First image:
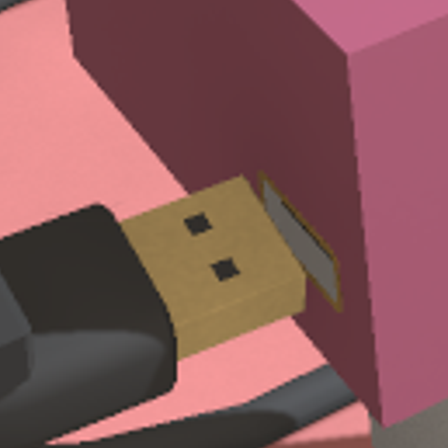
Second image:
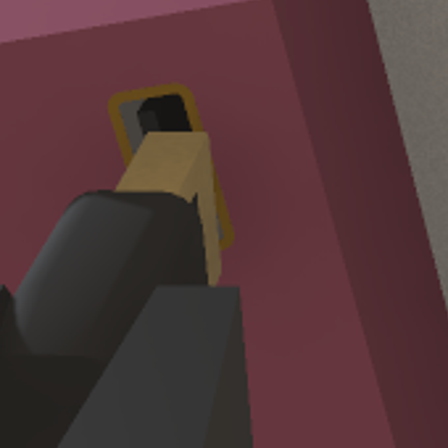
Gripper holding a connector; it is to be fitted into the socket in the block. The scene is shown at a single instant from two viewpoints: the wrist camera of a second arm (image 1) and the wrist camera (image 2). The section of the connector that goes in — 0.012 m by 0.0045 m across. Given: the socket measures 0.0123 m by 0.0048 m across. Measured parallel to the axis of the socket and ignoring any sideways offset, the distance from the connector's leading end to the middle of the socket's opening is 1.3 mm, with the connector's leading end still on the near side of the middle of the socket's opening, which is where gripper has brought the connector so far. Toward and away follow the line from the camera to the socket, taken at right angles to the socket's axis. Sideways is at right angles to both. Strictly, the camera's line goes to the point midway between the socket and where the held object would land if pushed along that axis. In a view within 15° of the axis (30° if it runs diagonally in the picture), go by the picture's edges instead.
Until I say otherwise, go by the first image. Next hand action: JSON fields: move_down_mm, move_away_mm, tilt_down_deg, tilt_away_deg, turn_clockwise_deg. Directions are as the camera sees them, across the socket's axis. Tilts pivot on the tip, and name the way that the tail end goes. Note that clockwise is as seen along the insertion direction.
{"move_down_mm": 0.7, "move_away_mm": -2.0, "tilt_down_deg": 2, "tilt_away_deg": -1, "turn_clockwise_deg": -11}
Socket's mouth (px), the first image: [299, 240]
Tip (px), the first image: [275, 240]
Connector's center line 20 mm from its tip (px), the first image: [45, 330]
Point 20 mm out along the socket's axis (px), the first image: [73, 339]
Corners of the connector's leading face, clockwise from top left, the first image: [243, 172], [308, 273], [307, 310], [243, 210]
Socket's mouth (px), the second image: [172, 172]
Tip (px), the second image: [185, 202]
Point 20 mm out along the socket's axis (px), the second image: [99, 307]
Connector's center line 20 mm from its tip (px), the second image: [111, 352]
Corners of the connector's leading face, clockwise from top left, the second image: [147, 129], [209, 130], [222, 272], [163, 271]
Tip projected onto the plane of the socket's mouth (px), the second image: [189, 194]
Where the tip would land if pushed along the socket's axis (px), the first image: [289, 234]
